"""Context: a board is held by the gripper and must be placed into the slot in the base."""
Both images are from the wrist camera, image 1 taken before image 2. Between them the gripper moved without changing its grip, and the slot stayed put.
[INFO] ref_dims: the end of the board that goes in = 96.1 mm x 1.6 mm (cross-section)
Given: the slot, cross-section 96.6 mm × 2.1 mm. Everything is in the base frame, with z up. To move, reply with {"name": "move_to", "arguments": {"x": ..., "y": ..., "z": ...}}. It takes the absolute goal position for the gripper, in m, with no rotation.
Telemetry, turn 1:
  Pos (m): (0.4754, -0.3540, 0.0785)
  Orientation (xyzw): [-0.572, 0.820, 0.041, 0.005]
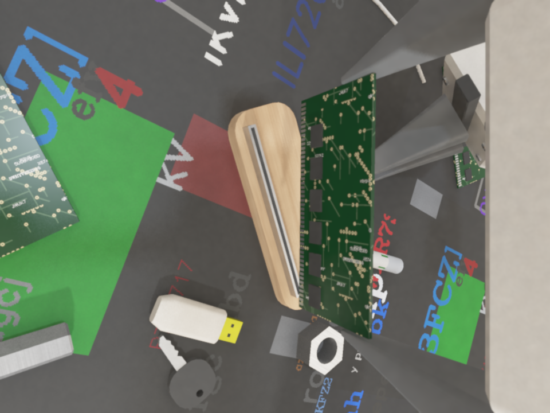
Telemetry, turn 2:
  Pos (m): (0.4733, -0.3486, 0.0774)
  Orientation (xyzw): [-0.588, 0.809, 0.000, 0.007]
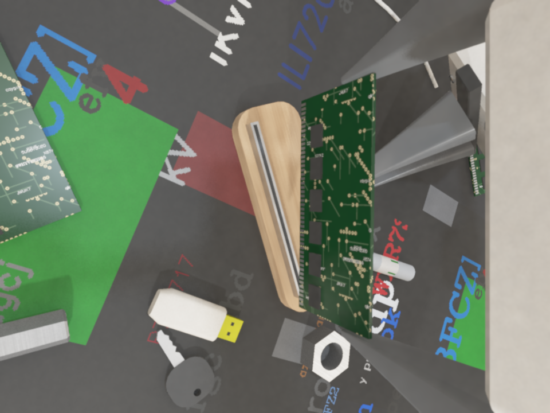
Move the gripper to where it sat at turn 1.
{"name": "move_to", "arguments": {"x": 0.4754, "y": -0.3540, "z": 0.0785}}
